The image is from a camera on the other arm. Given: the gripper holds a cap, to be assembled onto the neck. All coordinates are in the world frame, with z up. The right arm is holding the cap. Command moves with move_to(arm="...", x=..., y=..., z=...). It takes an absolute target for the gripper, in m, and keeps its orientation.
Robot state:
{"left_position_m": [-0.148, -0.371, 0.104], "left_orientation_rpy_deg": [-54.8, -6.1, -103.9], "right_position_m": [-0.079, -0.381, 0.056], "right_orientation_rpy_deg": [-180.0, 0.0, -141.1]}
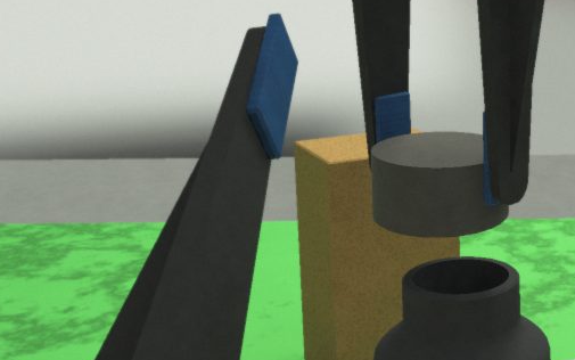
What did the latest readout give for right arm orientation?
[-180.0, 0.0, -141.1]
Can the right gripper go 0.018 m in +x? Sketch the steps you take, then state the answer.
Now at [-0.079, -0.381, 0.056]
Move by [0.018, 0.000, 0.000]
x: -0.079 + 0.018 = -0.061
y: -0.381 + 0.000 = -0.381
z: 0.056 + 0.000 = 0.056
Answer: move_to(arm="right", x=-0.061, y=-0.381, z=0.056)
